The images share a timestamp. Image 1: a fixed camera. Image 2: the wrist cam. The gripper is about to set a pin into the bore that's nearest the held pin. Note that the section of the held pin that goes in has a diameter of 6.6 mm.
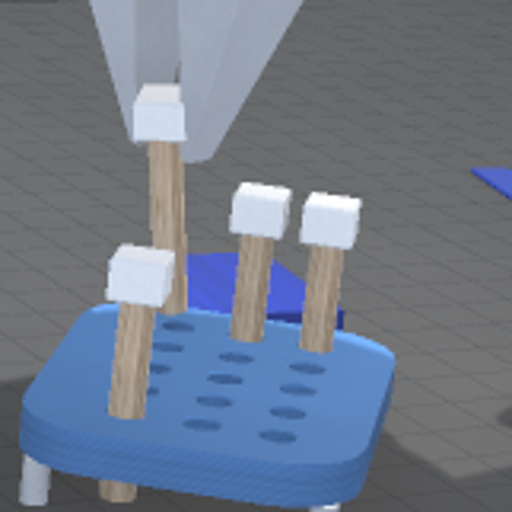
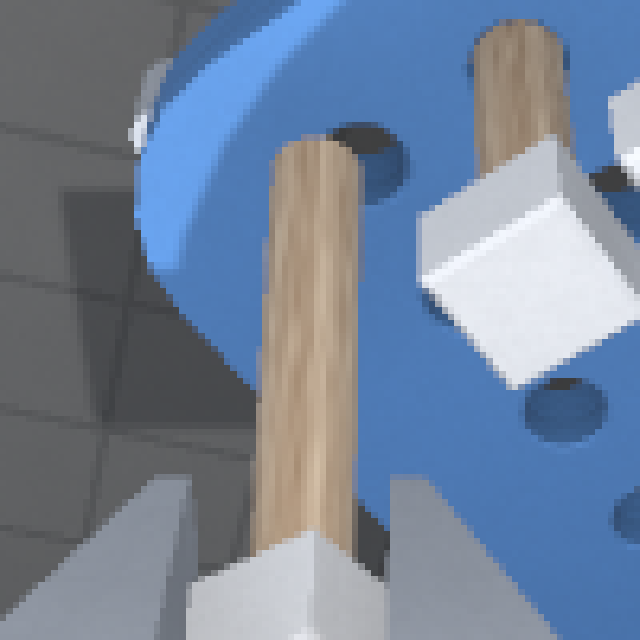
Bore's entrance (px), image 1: (177, 325)
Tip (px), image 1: (171, 307)
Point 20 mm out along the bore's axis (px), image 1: (188, 228)
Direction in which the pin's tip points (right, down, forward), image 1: [0.03, 0.95, 0.32]
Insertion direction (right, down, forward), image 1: [-0.11, 0.98, 0.18]
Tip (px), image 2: (316, 172)
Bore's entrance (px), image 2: (361, 167)
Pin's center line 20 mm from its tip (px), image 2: (308, 377)
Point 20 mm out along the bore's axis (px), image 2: (354, 321)
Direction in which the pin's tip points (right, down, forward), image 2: [-0.02, -0.81, 0.58]
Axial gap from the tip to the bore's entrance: 2.7 mm
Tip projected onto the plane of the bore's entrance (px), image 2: (318, 154)
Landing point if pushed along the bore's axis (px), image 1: (170, 320)
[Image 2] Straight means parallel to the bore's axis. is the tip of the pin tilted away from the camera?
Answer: no
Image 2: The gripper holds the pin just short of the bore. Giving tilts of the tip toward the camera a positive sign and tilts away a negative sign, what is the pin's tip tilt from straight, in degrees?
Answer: +12°
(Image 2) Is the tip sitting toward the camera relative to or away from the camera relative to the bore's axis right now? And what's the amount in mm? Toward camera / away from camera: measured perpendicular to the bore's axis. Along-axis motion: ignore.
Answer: 0.8 mm toward
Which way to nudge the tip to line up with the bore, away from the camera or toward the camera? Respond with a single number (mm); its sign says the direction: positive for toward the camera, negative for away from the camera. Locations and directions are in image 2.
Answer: -0.8
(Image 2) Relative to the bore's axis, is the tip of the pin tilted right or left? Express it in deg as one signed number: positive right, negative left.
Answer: -1
